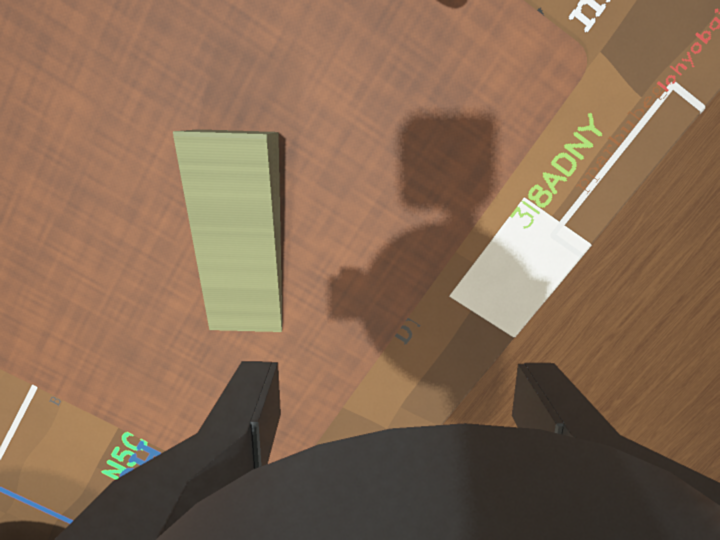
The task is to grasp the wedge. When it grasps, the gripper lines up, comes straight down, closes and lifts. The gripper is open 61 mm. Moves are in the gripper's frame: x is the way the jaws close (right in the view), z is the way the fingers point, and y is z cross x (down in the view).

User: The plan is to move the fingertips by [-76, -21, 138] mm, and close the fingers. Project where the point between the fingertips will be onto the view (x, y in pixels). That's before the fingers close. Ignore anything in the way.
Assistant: [233, 209]

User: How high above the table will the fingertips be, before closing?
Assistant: 6 mm

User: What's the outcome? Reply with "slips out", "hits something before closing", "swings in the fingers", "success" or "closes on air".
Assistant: success

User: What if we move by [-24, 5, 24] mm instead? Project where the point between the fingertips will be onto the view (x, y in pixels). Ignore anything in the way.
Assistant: [312, 360]

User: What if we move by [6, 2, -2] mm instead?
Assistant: [420, 399]

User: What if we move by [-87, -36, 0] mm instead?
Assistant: [37, 255]

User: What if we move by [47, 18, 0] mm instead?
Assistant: [566, 448]

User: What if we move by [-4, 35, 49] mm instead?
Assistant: [374, 399]

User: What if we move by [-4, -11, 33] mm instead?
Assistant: [378, 303]

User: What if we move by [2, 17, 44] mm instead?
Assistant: [393, 364]

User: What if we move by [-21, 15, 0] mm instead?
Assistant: [317, 438]
